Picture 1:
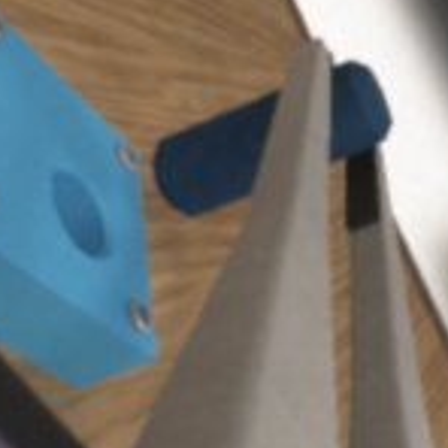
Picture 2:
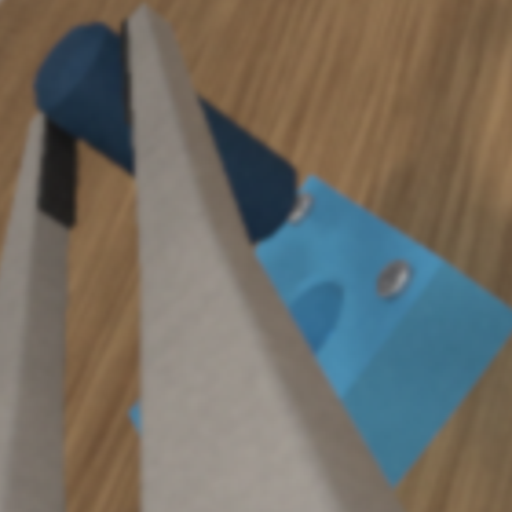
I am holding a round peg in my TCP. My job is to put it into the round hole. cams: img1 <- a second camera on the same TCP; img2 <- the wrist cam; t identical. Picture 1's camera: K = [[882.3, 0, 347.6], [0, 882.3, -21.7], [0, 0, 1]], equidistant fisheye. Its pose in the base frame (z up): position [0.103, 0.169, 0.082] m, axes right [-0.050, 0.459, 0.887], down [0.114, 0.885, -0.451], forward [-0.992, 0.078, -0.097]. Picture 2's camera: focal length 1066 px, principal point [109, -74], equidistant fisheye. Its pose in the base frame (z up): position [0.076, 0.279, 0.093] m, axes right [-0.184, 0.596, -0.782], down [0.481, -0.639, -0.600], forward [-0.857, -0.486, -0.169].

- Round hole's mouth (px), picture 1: [83, 211]
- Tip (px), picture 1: [168, 181]
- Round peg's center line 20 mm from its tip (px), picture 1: [274, 138]
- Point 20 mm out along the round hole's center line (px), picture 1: [189, 161]
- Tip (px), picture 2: [271, 211]
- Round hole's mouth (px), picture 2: [300, 323]
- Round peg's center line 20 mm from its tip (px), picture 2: [166, 136]
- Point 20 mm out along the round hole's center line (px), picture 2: [191, 252]
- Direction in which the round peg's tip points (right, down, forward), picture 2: [0.76, 0.60, 0.23]
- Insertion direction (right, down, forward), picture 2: [0.78, 0.60, 0.17]
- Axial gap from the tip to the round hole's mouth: 10.3 mm
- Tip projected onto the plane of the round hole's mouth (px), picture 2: [323, 247]
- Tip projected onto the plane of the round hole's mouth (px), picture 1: [118, 204]
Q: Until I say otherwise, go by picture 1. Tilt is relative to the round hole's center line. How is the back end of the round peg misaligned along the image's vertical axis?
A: Tilted down
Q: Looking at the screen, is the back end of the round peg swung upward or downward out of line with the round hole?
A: downward
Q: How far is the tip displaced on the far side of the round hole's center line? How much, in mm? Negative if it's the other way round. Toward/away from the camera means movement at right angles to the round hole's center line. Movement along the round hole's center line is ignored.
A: 12.9
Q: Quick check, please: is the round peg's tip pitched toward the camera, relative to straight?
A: No
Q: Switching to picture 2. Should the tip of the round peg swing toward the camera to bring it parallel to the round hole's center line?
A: Yes
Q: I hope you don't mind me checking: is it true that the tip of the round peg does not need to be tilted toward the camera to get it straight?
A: No
